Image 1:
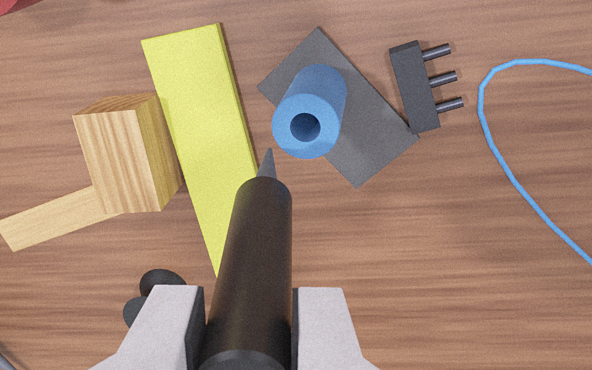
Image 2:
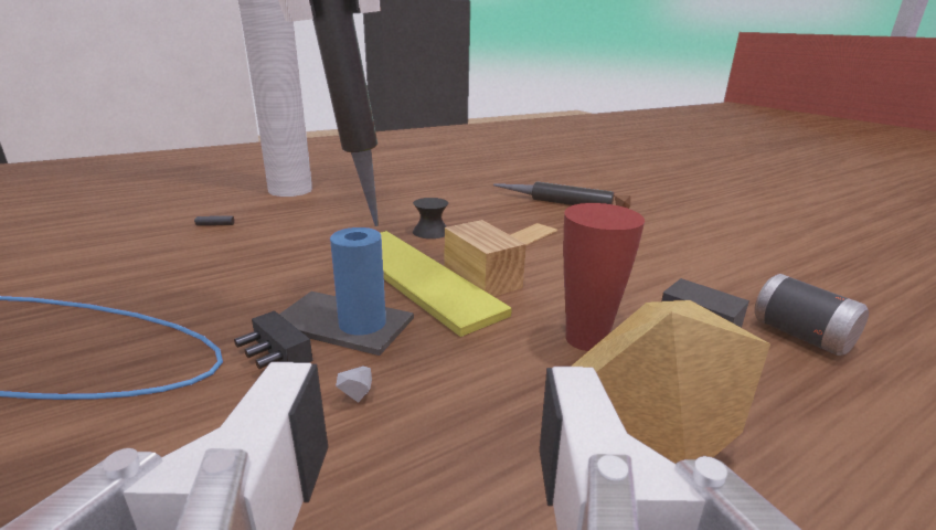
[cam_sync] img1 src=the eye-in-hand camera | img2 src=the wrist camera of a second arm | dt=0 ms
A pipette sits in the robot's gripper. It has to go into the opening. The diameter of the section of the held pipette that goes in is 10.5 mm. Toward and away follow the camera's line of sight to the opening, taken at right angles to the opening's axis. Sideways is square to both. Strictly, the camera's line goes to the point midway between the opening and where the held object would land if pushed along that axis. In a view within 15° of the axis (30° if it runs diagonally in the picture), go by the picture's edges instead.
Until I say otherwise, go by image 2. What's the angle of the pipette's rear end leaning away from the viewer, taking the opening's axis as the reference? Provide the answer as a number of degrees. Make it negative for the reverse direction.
-1

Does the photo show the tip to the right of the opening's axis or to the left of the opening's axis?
Right

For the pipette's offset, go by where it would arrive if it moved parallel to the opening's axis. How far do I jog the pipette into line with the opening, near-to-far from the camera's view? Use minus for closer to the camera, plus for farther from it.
-12.4 mm

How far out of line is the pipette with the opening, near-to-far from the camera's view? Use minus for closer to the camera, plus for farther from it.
+12.4 mm

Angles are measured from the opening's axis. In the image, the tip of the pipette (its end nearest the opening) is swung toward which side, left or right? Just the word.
right
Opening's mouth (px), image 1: [305, 127]
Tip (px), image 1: [269, 150]
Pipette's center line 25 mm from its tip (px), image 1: [266, 177]
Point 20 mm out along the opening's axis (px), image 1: [297, 146]
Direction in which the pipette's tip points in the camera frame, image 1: [0.00, -0.42, 0.91]
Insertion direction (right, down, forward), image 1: [0.14, -0.41, 0.90]
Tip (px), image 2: [376, 225]
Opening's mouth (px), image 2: [355, 236]
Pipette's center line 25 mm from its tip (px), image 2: [367, 180]
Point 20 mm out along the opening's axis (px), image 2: [353, 197]
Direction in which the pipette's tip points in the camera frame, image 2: [0.10, 0.88, 0.47]
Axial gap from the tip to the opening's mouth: 0.3 mm
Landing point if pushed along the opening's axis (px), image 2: [376, 226]
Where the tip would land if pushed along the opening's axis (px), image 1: [269, 149]

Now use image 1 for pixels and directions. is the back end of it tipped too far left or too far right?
right

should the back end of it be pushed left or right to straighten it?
left

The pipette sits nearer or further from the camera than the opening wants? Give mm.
Further, 14.0 mm.

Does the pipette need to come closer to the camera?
Yes.
